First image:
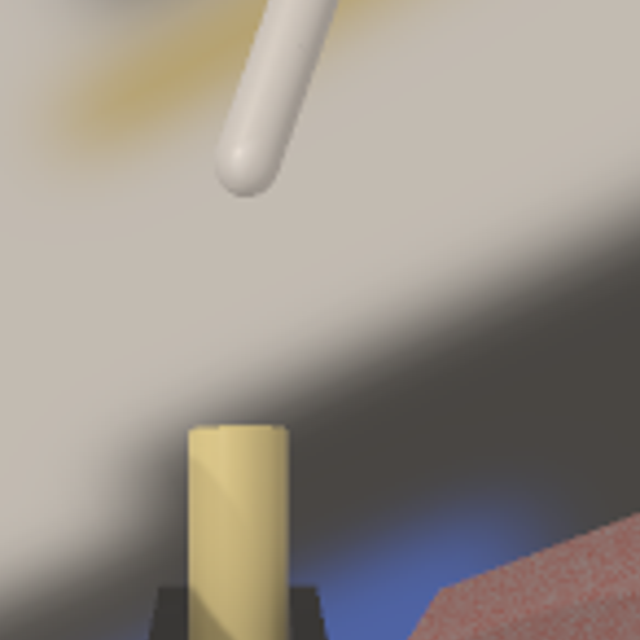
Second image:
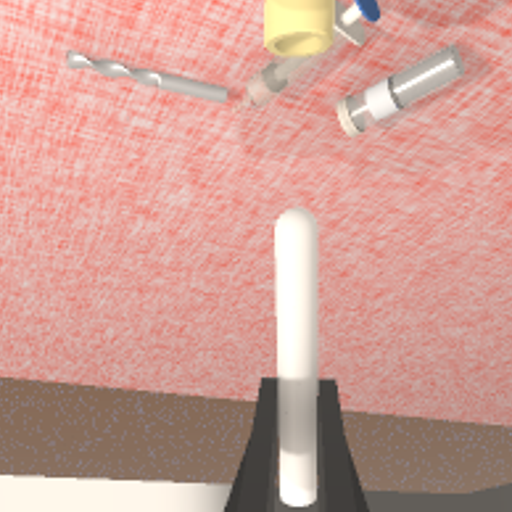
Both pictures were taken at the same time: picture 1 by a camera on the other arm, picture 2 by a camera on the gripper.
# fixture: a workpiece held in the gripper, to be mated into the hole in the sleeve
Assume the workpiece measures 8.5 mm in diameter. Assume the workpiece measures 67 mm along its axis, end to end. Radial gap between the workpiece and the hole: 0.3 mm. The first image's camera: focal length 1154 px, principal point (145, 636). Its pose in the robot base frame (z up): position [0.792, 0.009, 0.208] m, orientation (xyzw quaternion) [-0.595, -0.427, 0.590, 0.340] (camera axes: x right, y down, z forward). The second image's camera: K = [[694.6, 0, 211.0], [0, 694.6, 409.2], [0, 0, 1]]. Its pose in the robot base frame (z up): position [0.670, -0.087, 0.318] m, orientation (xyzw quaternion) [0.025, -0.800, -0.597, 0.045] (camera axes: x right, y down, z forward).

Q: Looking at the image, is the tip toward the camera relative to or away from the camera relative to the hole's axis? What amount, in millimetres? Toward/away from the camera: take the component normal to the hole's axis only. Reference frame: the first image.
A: 0 mm
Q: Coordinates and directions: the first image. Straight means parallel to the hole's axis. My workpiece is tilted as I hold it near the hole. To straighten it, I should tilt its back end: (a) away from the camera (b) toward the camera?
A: b
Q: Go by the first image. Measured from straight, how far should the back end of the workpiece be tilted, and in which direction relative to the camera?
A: 6°, toward the camera
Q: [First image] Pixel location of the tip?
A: (236, 193)
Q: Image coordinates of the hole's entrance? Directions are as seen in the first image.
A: (237, 429)
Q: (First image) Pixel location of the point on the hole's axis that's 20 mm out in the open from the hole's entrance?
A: (237, 271)
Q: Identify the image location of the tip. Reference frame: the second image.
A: (296, 208)
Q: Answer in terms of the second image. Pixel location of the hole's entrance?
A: (298, 45)
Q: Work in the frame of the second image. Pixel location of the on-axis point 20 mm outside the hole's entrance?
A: (297, 156)
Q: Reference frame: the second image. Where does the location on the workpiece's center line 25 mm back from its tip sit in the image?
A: (297, 330)
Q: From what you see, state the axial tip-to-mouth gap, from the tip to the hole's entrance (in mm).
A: 30
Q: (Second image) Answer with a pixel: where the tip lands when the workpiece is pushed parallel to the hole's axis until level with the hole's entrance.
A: (298, 44)
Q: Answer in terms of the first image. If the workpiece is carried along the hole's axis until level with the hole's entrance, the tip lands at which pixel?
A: (236, 429)
